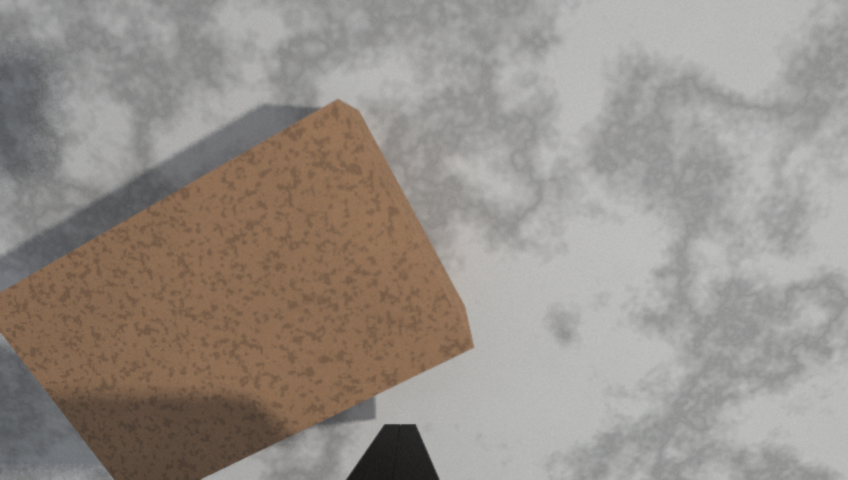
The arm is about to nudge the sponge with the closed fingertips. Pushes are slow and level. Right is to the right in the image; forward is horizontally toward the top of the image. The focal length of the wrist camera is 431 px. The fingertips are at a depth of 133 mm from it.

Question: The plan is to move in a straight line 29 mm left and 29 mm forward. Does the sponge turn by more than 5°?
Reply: No.

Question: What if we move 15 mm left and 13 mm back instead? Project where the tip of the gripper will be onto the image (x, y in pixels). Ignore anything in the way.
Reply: (352, 471)
